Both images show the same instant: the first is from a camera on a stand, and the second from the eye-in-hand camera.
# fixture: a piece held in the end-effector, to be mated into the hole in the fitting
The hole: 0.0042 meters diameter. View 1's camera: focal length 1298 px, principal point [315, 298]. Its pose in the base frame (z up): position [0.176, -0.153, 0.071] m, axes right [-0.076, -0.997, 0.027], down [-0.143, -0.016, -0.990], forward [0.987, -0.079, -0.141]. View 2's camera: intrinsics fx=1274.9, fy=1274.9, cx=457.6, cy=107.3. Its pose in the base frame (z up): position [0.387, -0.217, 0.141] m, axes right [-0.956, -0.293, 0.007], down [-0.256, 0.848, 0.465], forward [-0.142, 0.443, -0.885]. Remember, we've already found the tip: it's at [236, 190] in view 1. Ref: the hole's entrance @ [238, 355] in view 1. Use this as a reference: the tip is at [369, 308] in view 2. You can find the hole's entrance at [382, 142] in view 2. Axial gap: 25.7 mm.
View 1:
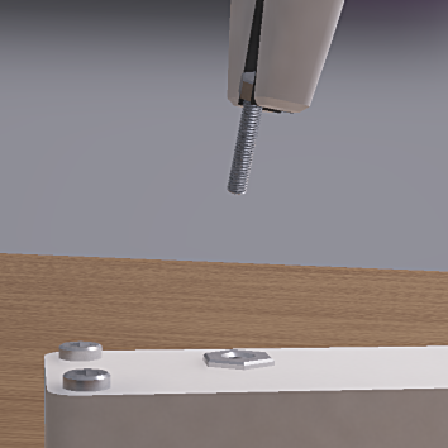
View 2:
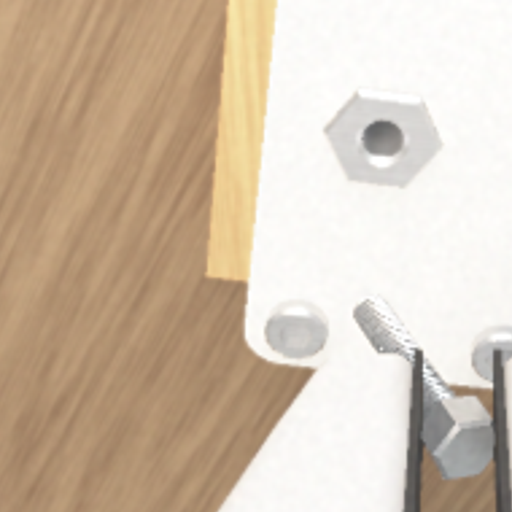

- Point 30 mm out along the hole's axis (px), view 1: [242, 162]
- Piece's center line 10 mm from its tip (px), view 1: [248, 131]
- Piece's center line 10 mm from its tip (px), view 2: [419, 380]
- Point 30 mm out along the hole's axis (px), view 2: [364, 333]
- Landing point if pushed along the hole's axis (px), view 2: [383, 149]
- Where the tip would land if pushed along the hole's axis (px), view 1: [233, 355]
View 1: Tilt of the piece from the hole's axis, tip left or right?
Left
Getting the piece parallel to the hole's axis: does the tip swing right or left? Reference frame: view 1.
Right
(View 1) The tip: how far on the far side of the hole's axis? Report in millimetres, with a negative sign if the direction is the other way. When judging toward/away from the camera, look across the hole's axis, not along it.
0
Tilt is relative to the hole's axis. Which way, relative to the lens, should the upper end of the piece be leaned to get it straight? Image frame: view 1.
Away from the lens
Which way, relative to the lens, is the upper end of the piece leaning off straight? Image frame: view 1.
Toward the lens
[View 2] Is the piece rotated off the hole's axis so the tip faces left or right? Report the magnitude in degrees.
24° left
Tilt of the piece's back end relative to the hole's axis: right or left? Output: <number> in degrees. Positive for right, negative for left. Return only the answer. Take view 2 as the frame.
24
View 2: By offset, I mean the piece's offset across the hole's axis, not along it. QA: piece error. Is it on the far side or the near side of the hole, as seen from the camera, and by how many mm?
Far side, 1 mm
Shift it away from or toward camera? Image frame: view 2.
Toward
